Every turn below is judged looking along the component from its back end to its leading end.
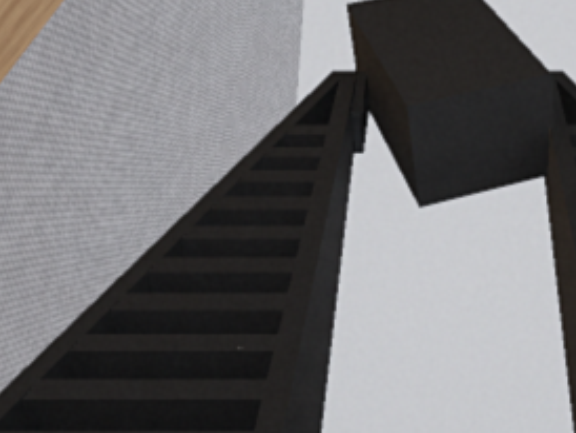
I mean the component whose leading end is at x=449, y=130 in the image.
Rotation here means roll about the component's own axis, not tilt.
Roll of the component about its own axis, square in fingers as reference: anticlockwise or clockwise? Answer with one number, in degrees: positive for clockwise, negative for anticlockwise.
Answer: -17

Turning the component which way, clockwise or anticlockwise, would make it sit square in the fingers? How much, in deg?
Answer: clockwise, 17°
